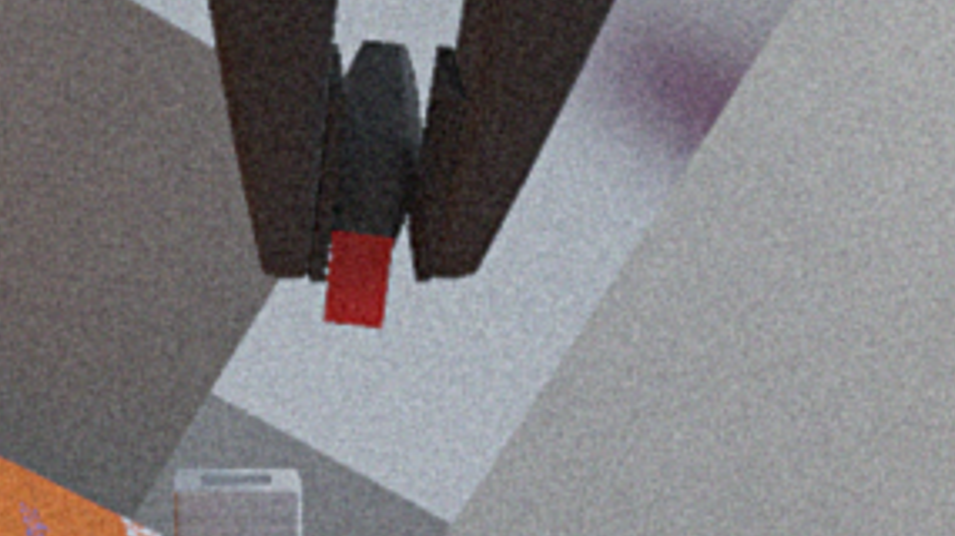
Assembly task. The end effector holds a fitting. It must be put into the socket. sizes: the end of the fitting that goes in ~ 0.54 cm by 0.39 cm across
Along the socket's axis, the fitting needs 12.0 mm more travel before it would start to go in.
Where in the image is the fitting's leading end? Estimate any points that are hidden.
[352, 325]

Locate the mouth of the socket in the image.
[236, 479]

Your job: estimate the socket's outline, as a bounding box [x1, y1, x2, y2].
[200, 473, 273, 485]

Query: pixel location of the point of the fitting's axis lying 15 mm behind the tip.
[372, 157]

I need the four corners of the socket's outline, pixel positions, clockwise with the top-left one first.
[201, 474], [271, 473], [273, 484], [200, 485]

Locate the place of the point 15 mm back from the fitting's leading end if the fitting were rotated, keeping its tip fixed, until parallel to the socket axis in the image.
[353, 155]

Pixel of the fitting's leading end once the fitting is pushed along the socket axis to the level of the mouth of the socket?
[350, 459]

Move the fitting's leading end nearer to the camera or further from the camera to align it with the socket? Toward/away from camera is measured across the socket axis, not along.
nearer

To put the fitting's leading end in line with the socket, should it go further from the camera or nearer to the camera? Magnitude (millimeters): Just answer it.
nearer, 9.3 mm

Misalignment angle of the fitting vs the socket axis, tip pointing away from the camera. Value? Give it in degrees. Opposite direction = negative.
-4

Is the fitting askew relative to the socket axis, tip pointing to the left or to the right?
left

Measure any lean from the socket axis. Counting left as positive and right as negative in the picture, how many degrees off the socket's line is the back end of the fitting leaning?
-6°
